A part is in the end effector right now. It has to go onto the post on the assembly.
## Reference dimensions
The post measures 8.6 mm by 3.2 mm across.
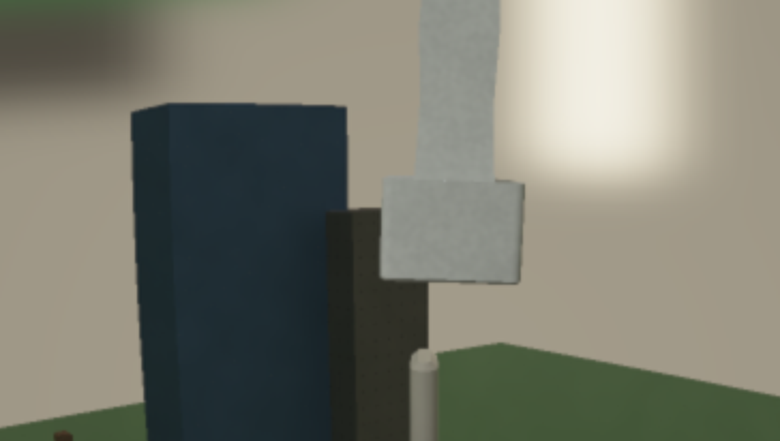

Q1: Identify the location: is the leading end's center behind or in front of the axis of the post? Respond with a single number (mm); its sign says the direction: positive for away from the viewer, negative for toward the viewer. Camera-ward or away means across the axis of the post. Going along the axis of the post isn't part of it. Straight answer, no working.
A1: -9.7

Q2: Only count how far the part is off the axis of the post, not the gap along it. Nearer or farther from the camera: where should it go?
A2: farther
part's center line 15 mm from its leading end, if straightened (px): (448, 127)
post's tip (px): (424, 355)
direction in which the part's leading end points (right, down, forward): [-0.03, 0.96, 0.27]

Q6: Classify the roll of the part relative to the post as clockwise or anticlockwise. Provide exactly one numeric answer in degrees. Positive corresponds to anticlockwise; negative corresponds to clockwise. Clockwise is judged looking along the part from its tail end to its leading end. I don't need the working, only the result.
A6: 0
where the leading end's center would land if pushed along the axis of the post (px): (447, 376)

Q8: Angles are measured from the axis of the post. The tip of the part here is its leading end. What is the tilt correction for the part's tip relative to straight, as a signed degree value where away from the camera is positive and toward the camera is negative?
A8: +2°

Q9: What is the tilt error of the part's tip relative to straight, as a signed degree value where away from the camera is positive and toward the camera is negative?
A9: -2°
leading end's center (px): (448, 271)
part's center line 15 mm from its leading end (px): (453, 127)
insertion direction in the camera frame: [0.00, 0.96, 0.29]
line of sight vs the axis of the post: 77°
